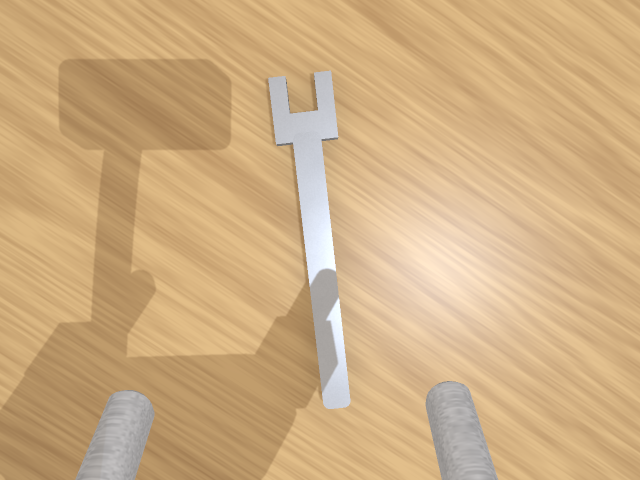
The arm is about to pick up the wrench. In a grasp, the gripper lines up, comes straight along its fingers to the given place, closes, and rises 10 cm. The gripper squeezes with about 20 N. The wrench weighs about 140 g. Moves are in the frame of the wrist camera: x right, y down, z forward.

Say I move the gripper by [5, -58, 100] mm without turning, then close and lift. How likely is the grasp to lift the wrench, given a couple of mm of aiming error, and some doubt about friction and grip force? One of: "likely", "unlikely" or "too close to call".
unlikely

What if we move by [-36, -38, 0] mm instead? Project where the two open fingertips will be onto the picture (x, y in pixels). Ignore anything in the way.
[15, 258] and [285, 250]

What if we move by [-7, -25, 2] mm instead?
[131, 305] and [397, 297]

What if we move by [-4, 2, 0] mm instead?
[140, 410] and [411, 403]

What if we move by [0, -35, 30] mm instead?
[185, 262] and [404, 256]
